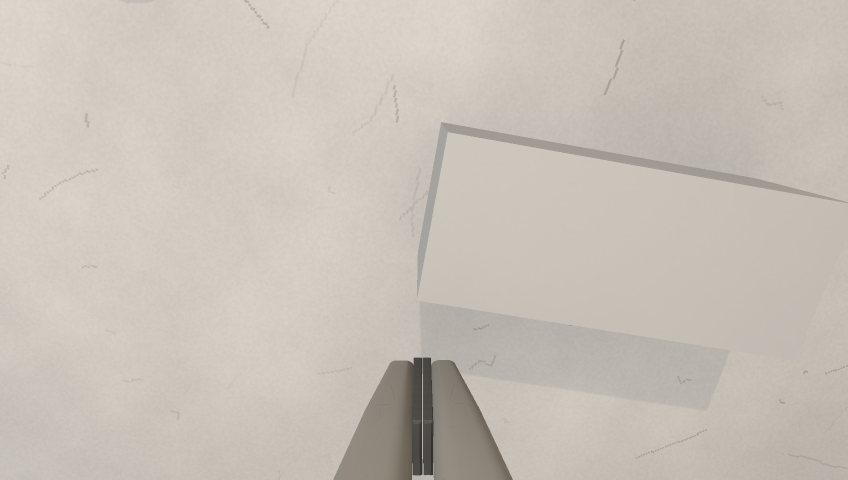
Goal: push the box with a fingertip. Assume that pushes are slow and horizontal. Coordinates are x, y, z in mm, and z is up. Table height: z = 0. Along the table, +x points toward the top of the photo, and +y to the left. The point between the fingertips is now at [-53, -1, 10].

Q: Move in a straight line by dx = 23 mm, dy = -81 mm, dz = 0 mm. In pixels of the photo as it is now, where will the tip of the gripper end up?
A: [778, 289]

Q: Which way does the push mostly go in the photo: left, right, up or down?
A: right

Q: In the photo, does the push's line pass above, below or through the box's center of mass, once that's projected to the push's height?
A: Below it

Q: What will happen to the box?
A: It slides, and turns counterclockwise by about 15° (seen from above).
